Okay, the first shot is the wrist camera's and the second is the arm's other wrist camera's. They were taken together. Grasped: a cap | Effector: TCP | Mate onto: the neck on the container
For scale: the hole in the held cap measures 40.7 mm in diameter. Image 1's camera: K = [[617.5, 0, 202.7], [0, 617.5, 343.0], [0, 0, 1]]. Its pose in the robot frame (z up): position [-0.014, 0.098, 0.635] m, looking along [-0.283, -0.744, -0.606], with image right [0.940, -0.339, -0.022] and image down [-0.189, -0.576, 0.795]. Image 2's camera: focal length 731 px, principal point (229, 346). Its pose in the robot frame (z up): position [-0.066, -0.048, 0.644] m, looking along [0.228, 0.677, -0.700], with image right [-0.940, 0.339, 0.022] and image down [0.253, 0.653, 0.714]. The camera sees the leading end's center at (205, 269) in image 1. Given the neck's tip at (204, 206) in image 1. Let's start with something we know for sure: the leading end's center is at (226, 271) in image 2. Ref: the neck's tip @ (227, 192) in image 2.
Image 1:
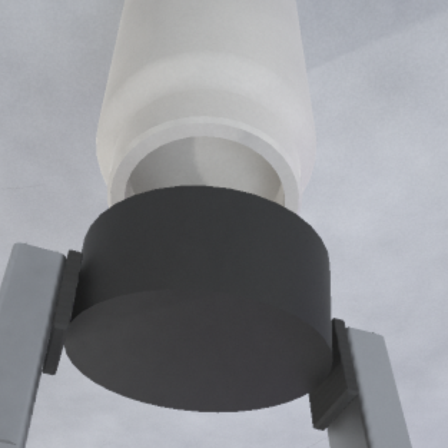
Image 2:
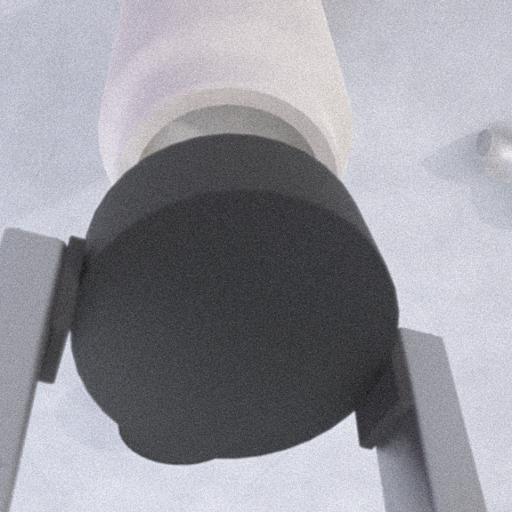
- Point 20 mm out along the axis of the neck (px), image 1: (202, 277)
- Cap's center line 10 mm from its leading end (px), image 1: (201, 316)
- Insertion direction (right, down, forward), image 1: [0.02, -0.80, 0.61]
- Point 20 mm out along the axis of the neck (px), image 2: (230, 265)
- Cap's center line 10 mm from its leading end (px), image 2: (231, 306)
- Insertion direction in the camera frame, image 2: [-0.02, -0.71, 0.70]
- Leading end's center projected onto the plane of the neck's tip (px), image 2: (224, 200)
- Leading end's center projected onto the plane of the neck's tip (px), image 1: (207, 199)
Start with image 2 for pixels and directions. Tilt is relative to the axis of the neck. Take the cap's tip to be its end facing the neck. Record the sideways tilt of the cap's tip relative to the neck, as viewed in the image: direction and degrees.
Left, 3°
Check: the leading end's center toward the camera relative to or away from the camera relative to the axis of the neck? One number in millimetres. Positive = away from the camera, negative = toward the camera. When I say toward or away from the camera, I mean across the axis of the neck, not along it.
+1.6
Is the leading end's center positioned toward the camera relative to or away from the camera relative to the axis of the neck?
Away
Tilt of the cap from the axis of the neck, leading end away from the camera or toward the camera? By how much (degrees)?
9 degrees away
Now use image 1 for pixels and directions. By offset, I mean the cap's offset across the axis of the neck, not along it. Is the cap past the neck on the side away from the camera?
No
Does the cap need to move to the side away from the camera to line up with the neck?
Yes
